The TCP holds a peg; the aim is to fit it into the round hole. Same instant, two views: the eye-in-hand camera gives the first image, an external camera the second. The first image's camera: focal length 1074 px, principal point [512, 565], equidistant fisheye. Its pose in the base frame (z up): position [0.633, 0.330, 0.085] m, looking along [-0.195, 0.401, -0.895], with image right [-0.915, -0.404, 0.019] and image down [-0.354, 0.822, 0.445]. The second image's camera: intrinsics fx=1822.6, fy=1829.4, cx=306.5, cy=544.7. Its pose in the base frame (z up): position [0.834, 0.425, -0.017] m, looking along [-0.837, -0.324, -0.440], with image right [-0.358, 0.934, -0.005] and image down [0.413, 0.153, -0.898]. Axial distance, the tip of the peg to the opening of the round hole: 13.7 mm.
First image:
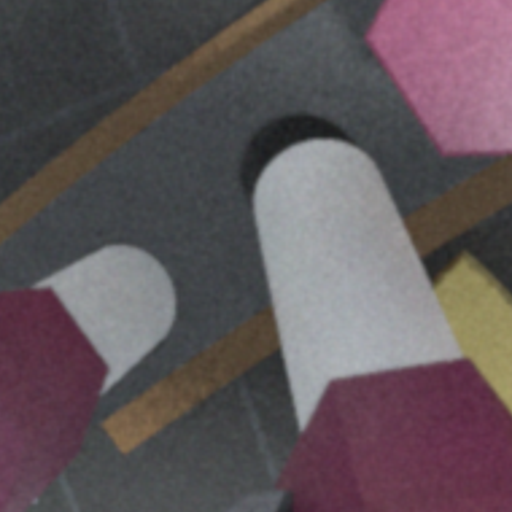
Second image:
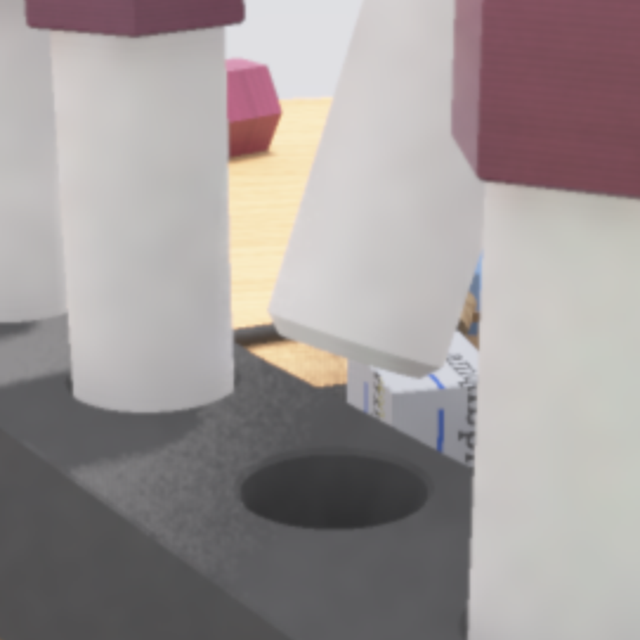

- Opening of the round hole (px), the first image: [299, 174]
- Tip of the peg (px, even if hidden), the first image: [317, 194]
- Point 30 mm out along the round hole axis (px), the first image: [265, 195]
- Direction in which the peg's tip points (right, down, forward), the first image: [-0.28, -0.69, 0.67]
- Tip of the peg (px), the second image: [349, 355]
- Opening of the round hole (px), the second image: [333, 486]
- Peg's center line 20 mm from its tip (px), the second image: [404, 183]
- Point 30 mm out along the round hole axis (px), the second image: [334, 228]
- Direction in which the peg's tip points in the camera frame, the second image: [-0.30, 0.94, 0.15]
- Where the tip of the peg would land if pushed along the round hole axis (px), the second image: [349, 467]
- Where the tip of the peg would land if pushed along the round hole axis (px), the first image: [329, 185]
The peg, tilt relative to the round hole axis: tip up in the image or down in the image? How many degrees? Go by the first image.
19 degrees up
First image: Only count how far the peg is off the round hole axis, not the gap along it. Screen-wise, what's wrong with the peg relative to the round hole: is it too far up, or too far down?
It's too far down on the screen.
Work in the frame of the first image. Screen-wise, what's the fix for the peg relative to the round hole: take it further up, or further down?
Take it further up on the screen.
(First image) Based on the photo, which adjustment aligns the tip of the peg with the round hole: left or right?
Left
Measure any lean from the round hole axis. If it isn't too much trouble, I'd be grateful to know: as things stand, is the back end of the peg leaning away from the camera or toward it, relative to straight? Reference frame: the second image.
Away
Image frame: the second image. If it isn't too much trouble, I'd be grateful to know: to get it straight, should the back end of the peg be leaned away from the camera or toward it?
Toward
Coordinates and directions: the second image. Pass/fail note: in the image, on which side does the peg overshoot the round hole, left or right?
Right
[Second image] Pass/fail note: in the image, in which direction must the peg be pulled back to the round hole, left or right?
Left
